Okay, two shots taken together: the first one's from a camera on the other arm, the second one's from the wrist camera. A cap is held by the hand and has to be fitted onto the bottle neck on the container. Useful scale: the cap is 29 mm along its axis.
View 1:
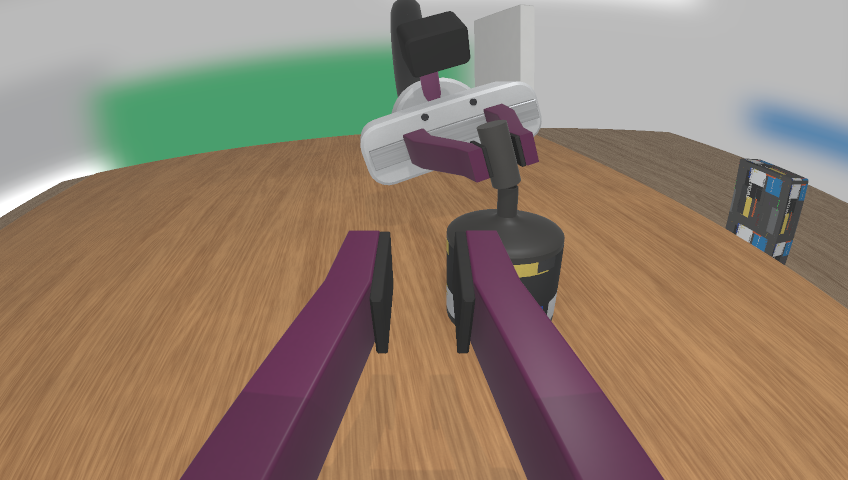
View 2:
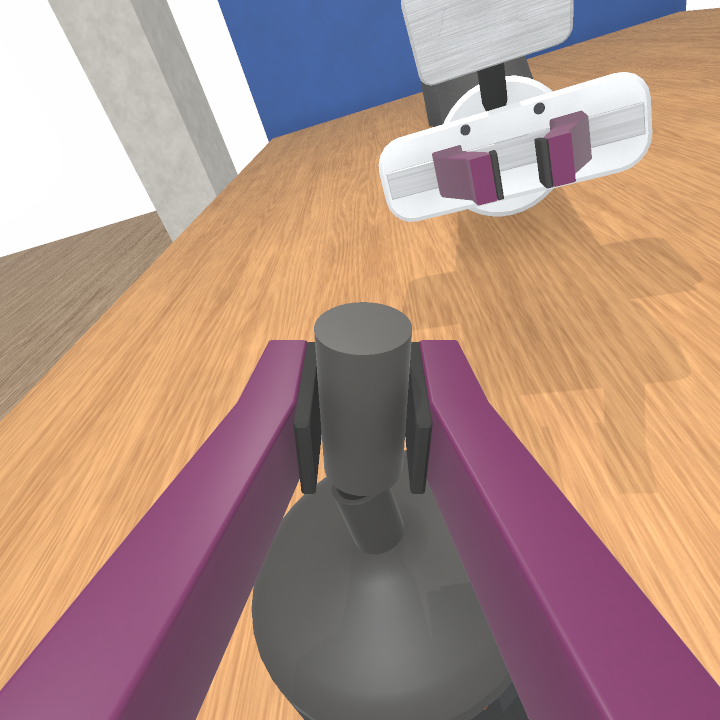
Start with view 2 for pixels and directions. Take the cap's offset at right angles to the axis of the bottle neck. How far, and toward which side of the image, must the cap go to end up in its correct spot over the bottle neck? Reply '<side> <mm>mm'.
left 2.0mm

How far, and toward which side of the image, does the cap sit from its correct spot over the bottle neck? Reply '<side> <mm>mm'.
right 2.0mm

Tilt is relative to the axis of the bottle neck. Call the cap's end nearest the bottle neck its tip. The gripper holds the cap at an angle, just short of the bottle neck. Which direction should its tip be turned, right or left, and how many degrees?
Right, 14.2 degrees

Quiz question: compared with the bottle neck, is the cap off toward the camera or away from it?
Away from it

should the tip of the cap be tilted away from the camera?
no

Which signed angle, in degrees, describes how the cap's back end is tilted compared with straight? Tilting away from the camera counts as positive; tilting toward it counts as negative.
-7.1°

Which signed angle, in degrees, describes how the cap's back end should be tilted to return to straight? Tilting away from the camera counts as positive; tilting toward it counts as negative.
+7.1°
